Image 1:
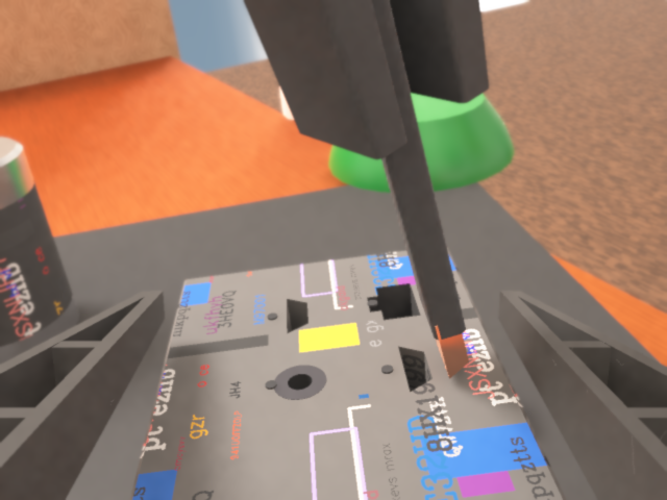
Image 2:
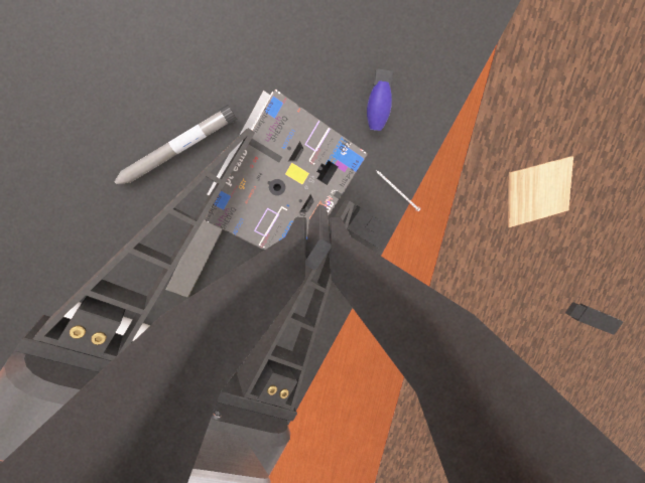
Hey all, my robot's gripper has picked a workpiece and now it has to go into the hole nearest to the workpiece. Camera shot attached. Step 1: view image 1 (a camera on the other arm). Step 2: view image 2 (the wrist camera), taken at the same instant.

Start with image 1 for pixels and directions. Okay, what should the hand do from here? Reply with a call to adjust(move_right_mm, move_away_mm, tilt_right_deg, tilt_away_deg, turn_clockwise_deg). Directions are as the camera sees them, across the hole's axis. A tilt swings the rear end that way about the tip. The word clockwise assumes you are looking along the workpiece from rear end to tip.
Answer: adjust(-6.2, -1.2, 9, 8, 1)
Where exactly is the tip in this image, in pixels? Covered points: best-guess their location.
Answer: [452, 351]
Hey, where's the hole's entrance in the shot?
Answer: [416, 366]
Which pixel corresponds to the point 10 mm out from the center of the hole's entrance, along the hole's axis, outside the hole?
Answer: [412, 317]
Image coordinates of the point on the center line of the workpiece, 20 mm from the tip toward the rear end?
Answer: [428, 259]
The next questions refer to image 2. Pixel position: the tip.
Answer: [317, 210]
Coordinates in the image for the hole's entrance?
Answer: [307, 205]
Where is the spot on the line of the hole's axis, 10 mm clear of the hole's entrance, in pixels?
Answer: [311, 209]
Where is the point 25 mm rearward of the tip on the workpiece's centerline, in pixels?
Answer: [317, 223]
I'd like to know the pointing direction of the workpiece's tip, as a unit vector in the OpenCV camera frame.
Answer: [0.00, -0.32, 0.95]
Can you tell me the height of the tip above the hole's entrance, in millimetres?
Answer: 2
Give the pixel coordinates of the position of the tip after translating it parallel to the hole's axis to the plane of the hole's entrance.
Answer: [317, 210]
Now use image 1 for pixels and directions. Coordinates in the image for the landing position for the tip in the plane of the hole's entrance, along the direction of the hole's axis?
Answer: [452, 360]
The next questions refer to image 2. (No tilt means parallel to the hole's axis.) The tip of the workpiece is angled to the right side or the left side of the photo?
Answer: It is angled to the right side.
